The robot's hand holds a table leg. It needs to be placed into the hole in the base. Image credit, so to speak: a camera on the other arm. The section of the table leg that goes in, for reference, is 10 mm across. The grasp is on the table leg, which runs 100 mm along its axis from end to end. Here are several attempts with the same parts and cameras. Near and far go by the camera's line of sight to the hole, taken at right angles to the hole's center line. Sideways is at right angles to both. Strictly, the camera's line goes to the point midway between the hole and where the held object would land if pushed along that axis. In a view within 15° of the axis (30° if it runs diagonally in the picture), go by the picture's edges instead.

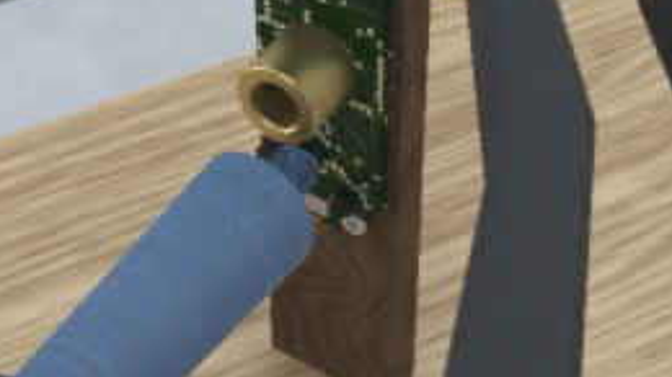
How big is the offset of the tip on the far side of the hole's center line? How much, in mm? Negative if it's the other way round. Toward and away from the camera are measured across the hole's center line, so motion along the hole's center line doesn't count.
8

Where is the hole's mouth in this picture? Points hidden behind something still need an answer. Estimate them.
[274, 107]

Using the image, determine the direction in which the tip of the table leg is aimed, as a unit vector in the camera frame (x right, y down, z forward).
[0.56, -0.37, 0.74]

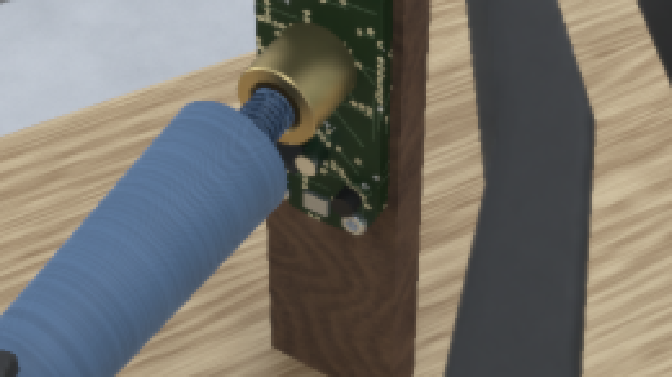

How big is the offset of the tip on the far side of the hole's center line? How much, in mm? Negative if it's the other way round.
0

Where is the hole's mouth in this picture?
[274, 107]

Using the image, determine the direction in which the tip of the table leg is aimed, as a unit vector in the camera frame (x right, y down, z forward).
[0.56, -0.46, 0.69]

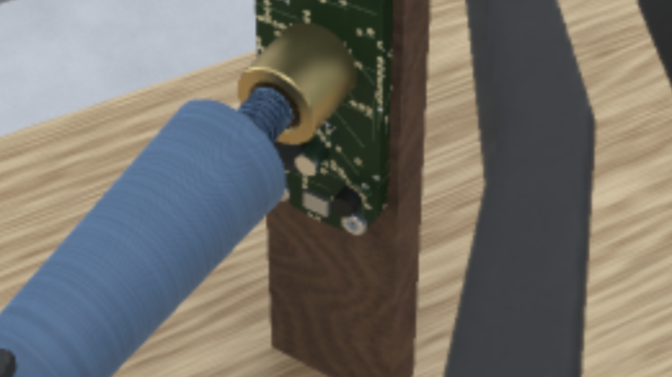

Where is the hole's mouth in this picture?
[274, 107]

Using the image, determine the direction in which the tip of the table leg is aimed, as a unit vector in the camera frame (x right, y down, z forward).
[0.56, -0.46, 0.69]

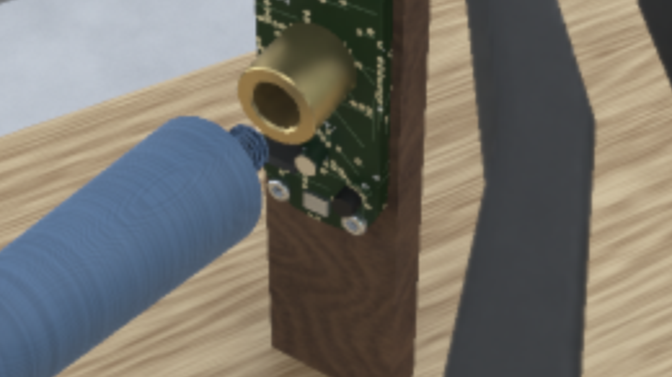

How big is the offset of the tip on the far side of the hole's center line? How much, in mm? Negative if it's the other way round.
3

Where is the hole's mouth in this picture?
[274, 107]

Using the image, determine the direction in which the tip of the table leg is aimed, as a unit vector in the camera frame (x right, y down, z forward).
[0.55, -0.23, 0.80]

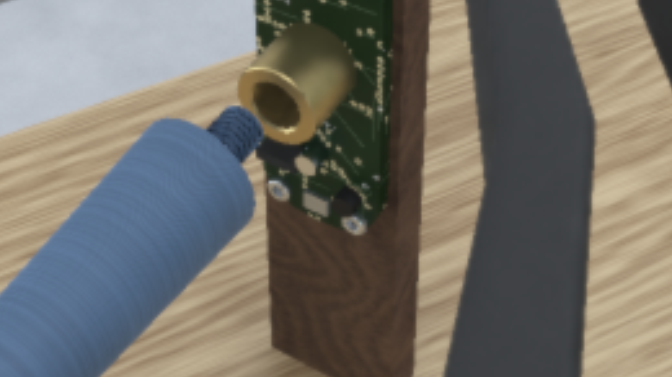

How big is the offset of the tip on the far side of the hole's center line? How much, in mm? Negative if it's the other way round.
1

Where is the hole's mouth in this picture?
[274, 107]

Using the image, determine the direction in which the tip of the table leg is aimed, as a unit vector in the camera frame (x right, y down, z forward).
[0.56, -0.46, 0.69]

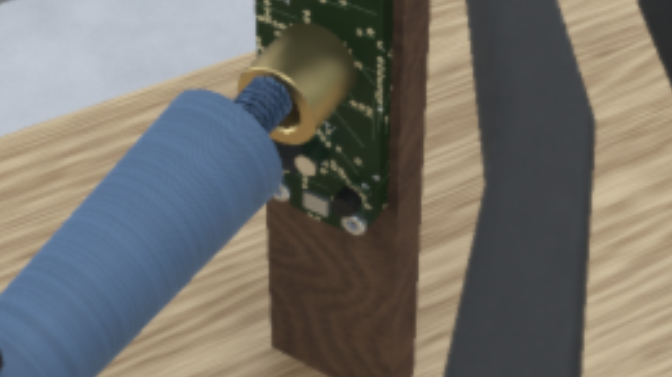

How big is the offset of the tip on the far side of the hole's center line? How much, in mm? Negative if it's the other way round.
-5

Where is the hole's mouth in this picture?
[274, 107]

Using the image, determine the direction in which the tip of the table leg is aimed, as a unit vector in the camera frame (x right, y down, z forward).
[0.58, -0.48, 0.66]

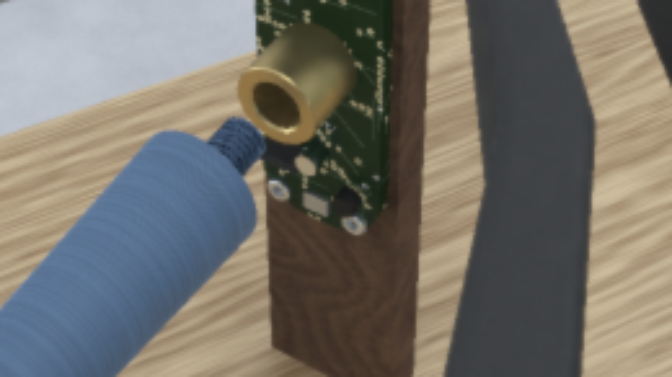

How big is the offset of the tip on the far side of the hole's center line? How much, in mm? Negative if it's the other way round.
0

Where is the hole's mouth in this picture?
[274, 107]

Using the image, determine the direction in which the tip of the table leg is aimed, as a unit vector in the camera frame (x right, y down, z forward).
[0.56, -0.46, 0.69]

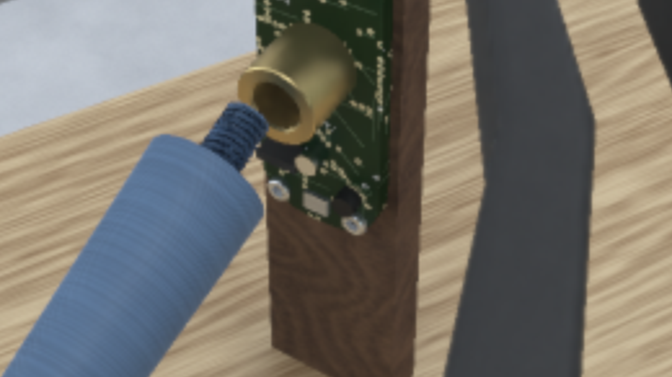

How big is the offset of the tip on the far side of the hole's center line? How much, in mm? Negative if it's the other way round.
2

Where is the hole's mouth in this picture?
[274, 107]

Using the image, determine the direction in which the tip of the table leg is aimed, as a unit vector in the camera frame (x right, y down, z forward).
[0.52, -0.65, 0.55]
